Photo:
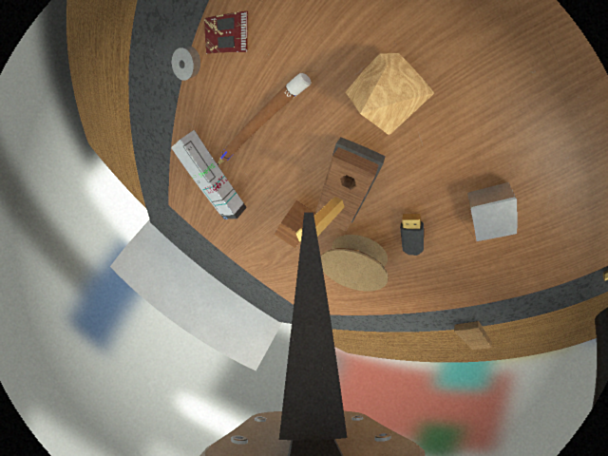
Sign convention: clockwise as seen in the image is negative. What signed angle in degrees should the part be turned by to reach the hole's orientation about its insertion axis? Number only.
-9
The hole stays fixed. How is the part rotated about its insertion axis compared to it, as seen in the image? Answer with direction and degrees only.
counterclockwise 9 degrees
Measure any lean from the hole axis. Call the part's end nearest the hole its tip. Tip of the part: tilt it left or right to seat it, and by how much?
Left by 11°
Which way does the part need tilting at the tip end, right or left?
Left
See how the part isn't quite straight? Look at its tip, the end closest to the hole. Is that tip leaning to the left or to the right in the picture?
Right
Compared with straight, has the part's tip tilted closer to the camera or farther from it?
Farther from the camera.
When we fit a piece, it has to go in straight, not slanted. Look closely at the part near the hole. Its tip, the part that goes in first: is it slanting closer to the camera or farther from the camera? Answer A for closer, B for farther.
B
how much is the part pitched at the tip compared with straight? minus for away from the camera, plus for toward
-8°
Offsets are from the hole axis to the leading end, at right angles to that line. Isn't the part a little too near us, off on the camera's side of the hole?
No
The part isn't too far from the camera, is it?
Yes, it is.
